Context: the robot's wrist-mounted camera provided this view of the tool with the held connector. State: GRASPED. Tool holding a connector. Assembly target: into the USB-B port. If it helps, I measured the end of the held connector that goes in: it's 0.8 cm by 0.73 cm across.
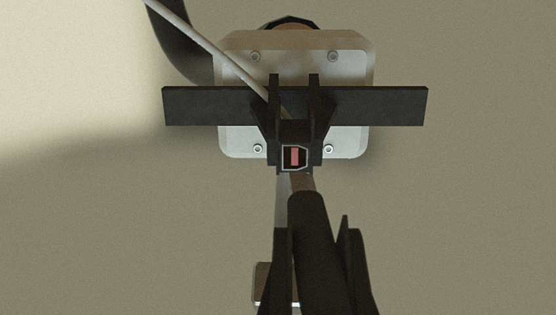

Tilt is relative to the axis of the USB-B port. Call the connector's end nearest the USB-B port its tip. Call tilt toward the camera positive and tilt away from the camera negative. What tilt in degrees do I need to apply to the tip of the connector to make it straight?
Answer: -4.9°
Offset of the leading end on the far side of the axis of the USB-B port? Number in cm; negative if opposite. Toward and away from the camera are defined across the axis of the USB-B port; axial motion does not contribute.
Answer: 0.34
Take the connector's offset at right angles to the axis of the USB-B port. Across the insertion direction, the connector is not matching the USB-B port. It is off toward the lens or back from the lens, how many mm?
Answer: Back from the lens, 3.4 mm.
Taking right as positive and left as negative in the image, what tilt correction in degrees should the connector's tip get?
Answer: 4.4°
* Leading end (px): (300, 182)
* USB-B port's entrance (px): (294, 157)
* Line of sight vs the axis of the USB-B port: 23.8°
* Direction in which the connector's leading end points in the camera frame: [-0.06, -0.47, 0.88]
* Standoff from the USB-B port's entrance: 1.15 cm
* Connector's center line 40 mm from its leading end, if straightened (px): (305, 267)
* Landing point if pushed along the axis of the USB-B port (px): (299, 166)
